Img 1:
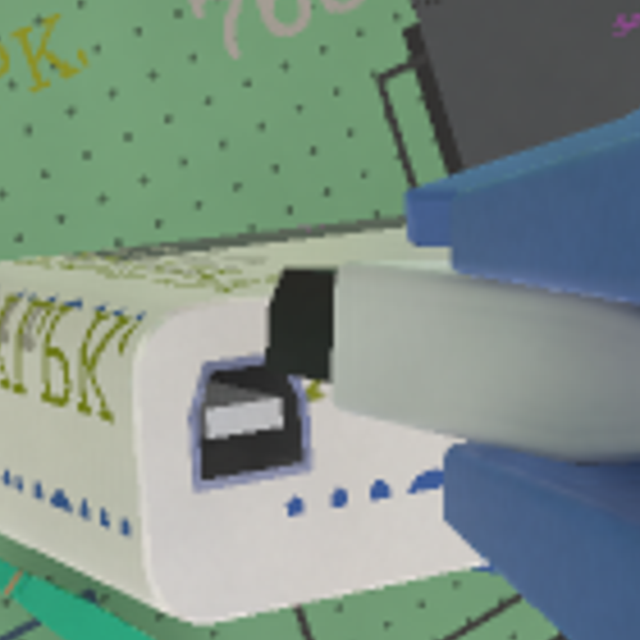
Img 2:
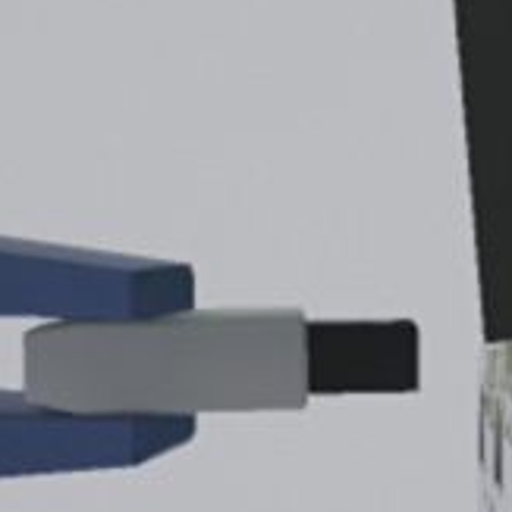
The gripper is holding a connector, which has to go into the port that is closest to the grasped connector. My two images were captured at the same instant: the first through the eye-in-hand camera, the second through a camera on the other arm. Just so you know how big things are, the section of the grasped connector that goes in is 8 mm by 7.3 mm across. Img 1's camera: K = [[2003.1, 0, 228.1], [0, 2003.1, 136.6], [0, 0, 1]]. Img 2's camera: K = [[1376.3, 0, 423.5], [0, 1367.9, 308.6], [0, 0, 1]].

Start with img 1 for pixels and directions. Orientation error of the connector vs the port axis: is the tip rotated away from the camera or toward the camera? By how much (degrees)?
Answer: 5.5 degrees toward
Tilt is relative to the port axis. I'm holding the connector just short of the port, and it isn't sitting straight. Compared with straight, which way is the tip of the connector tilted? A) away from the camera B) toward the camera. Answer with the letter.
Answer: B
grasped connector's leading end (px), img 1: [311, 317]
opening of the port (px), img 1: [249, 419]
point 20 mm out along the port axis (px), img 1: [392, 456]
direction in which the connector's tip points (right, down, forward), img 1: [-0.54, -0.02, 0.84]
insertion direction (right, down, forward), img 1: [-0.46, 0.00, 0.89]
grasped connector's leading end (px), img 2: [416, 354]
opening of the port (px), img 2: [482, 426]
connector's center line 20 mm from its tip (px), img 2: [231, 358]
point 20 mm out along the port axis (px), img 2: [300, 426]
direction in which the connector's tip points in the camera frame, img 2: [0.99, -0.02, 0.11]
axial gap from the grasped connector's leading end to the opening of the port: 7.3 mm
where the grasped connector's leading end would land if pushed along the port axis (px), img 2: [483, 354]
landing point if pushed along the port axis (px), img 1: [262, 309]
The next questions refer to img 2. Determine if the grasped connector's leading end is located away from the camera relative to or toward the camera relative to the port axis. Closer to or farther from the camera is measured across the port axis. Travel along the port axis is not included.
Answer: toward
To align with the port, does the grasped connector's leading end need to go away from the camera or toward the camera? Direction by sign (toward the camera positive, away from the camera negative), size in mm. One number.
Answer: -2.0
